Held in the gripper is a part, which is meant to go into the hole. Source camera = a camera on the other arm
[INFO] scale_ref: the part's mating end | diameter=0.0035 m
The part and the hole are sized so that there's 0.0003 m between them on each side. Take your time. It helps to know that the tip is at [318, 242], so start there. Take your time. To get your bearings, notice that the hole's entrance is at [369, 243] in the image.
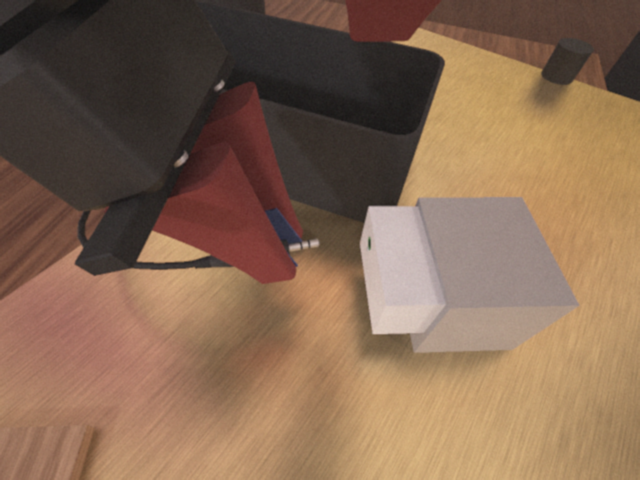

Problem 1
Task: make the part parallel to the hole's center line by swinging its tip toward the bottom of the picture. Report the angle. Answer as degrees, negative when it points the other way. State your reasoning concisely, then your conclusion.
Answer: Tip at [318, 242]
30 mm back along its center line: [249, 254]
If it were straight, that would be at [249, 243]
The difference has a component of 11.2 px toward the bottom of the picture
At about 2.36 px/mm, that's 11.2 / 2.36 = 4.7 mm
Its back end leans asin(4.7 / 30) = 9° that way, so its tip points toward the top of the picture
Answer: 9

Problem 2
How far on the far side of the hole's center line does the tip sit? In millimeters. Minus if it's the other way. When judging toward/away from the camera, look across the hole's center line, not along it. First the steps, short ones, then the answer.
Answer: Tip at [318, 242], hole at [369, 243]
Gap along the axis ≈ 22.7 mm
Pushed straight in, it lands at [369, 241]
Its miss has a component of 0.4 px to the near side
Scale that way ≈ 0.47 px/mm
Offset = 0.4 / 0.47 = 0.9 mm
Answer: -0.9

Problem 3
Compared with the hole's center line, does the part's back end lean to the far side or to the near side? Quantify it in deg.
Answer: 13° to the near side

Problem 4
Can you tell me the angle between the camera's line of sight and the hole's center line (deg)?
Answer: 78

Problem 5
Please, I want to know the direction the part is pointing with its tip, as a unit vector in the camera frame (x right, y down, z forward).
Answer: [0.95, -0.16, 0.27]
